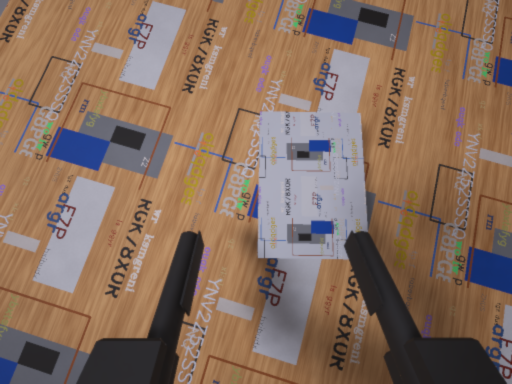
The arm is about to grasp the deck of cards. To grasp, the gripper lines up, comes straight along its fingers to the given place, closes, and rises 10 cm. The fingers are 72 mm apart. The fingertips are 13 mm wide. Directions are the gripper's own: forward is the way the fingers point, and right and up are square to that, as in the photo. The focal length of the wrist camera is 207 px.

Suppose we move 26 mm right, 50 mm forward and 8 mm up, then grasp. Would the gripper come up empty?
No

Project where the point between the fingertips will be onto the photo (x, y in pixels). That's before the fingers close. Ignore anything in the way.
(310, 166)

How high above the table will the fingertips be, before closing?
12 mm
